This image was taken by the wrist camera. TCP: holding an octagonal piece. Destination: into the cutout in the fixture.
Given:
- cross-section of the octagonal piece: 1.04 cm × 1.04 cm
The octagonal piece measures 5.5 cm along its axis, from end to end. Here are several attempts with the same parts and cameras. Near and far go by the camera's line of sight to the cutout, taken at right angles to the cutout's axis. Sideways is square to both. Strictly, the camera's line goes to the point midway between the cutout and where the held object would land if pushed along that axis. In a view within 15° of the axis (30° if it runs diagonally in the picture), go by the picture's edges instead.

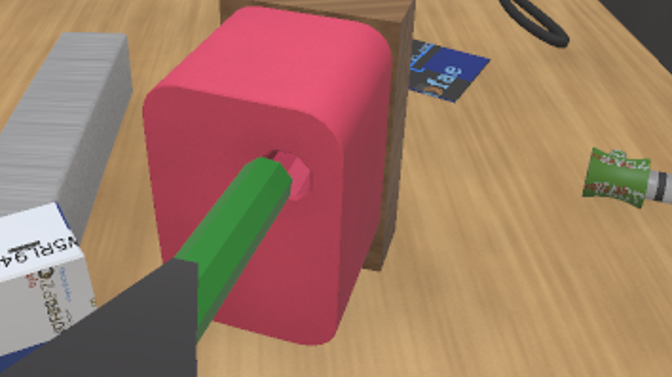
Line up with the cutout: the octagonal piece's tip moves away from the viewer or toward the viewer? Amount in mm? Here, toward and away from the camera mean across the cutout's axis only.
1.0 mm away
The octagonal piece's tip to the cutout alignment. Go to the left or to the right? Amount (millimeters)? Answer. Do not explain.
2.4 mm right
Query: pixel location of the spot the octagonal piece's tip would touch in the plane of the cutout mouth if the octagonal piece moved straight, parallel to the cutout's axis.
(276, 166)
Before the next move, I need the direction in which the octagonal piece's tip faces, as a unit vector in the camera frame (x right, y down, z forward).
[0.22, -0.31, 0.93]

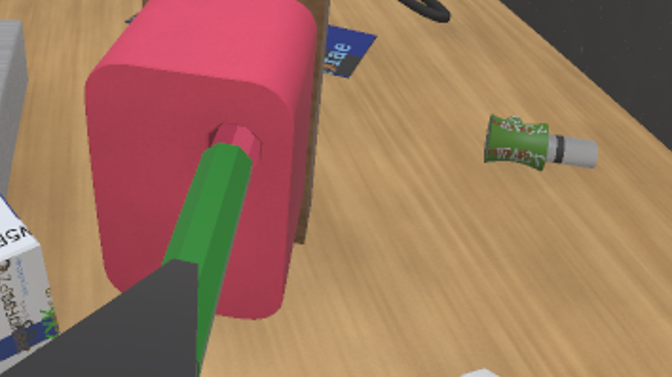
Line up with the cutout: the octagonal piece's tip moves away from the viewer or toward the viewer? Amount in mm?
0.2 mm away
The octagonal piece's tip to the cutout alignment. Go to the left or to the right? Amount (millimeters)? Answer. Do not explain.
0.1 mm right
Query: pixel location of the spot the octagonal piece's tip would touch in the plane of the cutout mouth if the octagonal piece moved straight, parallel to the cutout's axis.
(233, 147)
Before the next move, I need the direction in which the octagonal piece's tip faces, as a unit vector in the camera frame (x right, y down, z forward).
[0.00, -0.38, 0.92]

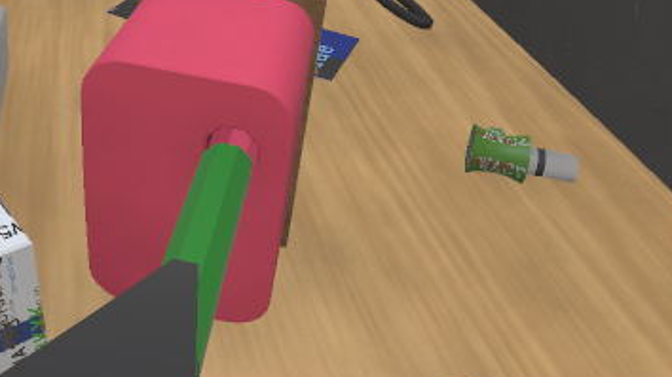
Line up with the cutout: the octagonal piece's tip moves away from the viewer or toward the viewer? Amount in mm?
0.0 mm
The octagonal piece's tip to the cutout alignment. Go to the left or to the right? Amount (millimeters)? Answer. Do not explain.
0.0 mm
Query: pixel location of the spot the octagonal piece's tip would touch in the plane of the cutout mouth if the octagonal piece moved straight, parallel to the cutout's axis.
(231, 151)
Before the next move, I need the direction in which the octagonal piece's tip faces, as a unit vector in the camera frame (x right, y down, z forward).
[0.00, -0.38, 0.92]

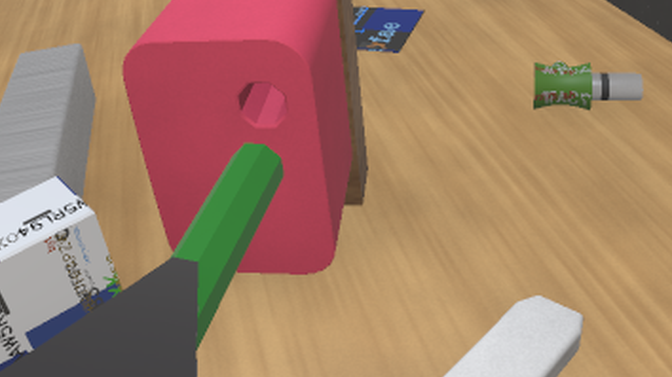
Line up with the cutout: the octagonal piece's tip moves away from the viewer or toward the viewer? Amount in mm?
1.9 mm away
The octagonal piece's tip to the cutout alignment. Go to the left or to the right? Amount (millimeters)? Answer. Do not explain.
4.2 mm left
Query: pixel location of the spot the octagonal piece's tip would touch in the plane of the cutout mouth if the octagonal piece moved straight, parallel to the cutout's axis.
(280, 105)
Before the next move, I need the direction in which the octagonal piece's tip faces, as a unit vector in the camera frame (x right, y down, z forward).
[0.17, -0.39, 0.90]

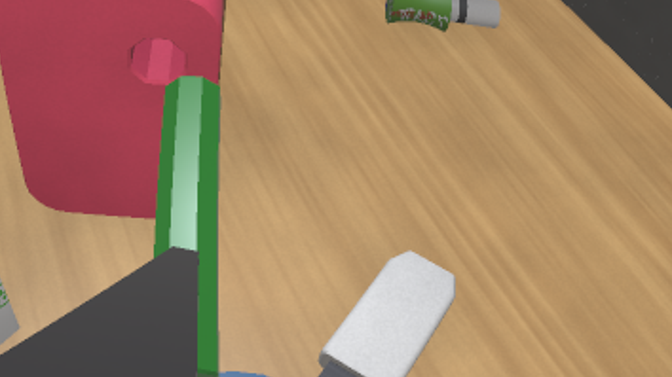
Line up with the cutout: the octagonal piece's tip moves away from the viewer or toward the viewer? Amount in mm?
2.8 mm away
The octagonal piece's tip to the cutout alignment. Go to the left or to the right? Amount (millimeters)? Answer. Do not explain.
7.7 mm left
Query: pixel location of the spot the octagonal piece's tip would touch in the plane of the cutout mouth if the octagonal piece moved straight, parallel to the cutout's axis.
(196, 56)
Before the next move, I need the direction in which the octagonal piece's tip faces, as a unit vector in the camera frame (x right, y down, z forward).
[-0.11, -0.75, 0.65]

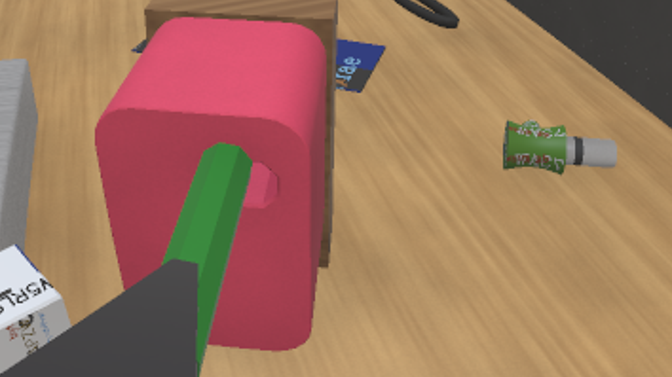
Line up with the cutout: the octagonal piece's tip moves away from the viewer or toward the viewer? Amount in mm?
3.9 mm away
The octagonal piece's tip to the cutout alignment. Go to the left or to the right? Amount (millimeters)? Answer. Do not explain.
5.9 mm right
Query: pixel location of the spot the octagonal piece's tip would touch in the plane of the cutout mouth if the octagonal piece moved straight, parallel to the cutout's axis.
(227, 162)
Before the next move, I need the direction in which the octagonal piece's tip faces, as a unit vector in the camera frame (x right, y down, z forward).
[0.00, -0.38, 0.92]

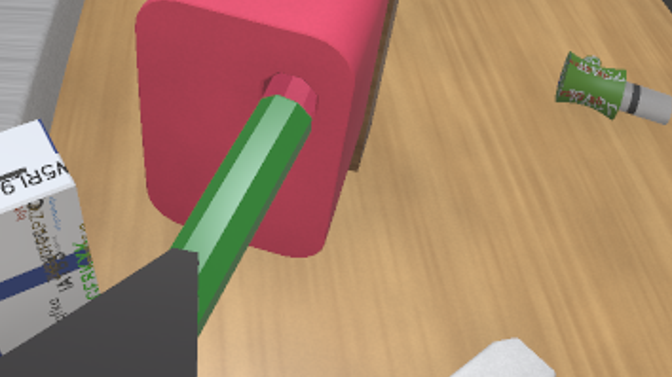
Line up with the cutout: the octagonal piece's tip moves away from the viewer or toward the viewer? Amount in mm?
4.9 mm away
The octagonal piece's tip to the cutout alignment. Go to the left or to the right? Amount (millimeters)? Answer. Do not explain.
1.0 mm left
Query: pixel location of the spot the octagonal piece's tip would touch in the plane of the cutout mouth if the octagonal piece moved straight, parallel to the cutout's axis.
(300, 84)
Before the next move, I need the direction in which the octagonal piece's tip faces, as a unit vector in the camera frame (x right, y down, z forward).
[0.35, -0.65, 0.67]

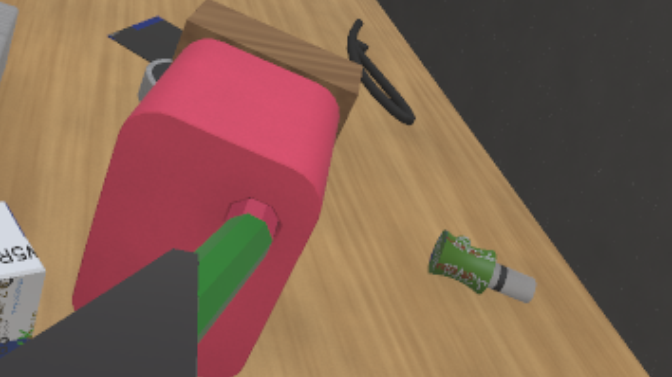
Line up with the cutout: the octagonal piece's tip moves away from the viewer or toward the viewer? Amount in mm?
1.9 mm toward
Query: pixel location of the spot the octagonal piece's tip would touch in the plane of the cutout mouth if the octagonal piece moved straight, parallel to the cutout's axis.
(250, 229)
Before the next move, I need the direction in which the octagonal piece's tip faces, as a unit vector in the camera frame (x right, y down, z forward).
[0.09, 0.00, 1.00]
